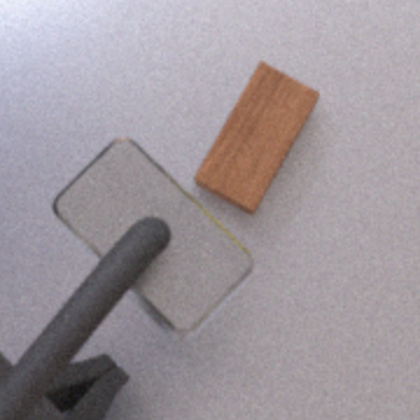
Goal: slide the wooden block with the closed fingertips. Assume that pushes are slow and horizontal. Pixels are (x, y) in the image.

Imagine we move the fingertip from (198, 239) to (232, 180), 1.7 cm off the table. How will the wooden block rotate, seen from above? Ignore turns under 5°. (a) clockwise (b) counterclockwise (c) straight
c

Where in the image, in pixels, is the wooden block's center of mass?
(256, 138)

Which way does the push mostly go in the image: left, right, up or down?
up
